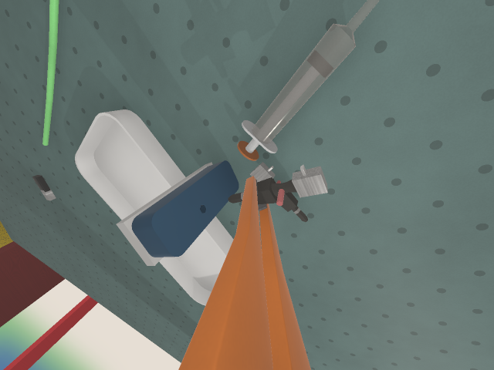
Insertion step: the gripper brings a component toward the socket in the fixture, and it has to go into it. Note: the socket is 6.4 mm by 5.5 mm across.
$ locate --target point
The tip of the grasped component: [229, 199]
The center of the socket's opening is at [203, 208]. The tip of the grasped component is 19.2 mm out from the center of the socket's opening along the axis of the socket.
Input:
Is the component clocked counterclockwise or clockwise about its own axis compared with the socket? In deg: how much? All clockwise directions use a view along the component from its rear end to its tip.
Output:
Can't tell exactly from this view: somewhere between 13° clockwise and 24° counterclockwise. I'd look again from closer, or from another side.

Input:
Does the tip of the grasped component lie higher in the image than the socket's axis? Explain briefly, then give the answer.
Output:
Tip at [229, 199], socket at [203, 208]
Gap along the axis ≈ 19.2 mm
Pushed straight in, it lands at [207, 204]
Its miss has a component of 3.7 px up in the image
Scale that way ≈ 1.44 px/mm
Offset = 3.7 / 1.44 = 2.6 mm
Final answer: yes

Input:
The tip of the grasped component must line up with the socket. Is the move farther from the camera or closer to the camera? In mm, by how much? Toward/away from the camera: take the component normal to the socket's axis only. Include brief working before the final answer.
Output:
Tip at [229, 199], socket at [203, 208]
Gap along the axis ≈ 19.2 mm
Pushed straight in, it lands at [207, 204]
Its miss has a component of 5.2 px farther from the camera
Scale that way ≈ 1.0 px/mm
Offset = 5.2 / 1.0 = 5.2 mm
Final answer: 5.2 mm closer

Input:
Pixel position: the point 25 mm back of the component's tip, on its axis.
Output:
[263, 192]

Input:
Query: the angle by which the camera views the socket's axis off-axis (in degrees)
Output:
46

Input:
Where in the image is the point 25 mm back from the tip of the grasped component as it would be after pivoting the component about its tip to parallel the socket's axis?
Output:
[263, 192]

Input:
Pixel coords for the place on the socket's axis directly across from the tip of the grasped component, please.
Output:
[225, 204]
